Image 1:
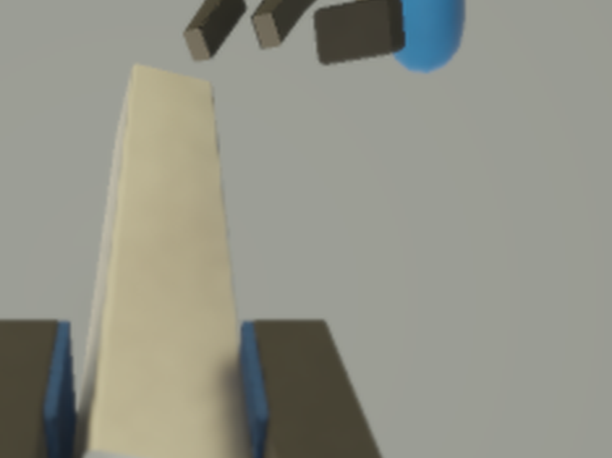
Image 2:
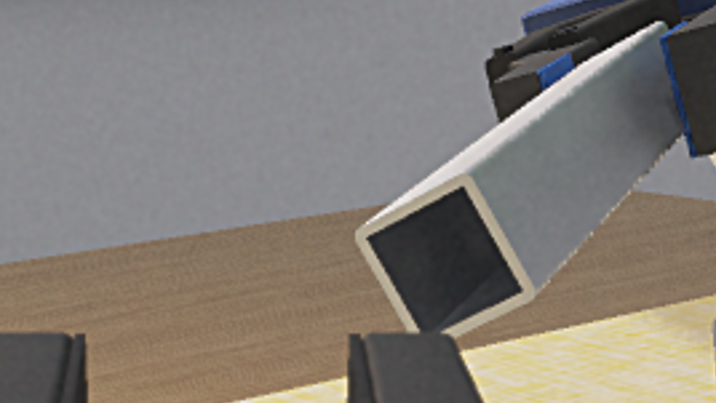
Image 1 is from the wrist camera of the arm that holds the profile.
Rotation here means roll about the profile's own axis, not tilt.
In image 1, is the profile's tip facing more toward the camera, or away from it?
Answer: Away

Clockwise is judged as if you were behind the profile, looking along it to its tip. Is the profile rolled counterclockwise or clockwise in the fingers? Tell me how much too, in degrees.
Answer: Clockwise, 14°

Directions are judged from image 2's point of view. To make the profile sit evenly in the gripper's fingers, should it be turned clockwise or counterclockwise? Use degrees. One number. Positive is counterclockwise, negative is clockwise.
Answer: -14
